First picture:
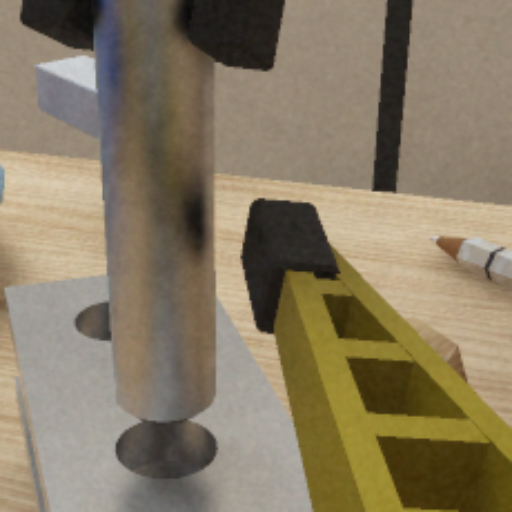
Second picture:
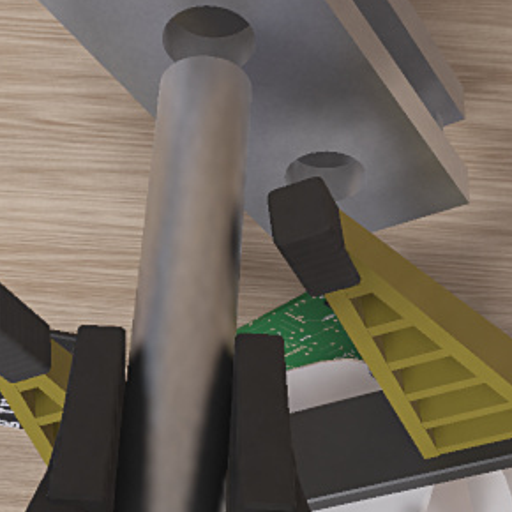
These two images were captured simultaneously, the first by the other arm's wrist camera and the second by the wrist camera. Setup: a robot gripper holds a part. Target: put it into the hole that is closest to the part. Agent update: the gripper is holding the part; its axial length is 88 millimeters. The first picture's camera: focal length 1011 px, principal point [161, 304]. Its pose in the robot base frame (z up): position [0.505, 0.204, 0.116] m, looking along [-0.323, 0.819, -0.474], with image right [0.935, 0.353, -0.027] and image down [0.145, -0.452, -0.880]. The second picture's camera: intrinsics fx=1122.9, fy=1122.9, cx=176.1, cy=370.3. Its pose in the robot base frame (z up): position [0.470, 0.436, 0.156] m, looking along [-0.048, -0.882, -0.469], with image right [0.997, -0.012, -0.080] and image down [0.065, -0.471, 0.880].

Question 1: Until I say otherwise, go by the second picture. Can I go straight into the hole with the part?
Yes. It's lined up and straight, so guide it straight in.
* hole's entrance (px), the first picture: [166, 447]
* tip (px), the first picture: [165, 404]
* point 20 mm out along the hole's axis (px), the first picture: [162, 321]
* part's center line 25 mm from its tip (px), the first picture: [160, 235]
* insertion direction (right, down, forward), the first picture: [0.03, 0.88, 0.47]
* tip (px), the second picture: [206, 78]
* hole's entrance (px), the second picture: [209, 41]
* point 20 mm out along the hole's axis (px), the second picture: [199, 145]
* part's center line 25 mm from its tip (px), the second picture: [194, 216]
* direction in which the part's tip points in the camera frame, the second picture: [0.08, -0.88, 0.47]
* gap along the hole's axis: 7.2 mm
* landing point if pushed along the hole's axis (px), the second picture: [210, 42]
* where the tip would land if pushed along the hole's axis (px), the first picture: [166, 448]
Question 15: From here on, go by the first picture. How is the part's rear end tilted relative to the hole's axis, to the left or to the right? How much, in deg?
0.1 degrees left
